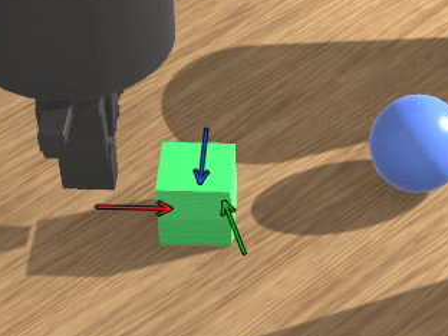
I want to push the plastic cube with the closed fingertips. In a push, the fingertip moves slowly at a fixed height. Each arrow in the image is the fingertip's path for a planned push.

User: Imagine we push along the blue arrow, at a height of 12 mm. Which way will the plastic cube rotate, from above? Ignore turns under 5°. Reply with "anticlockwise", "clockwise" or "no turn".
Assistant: no turn
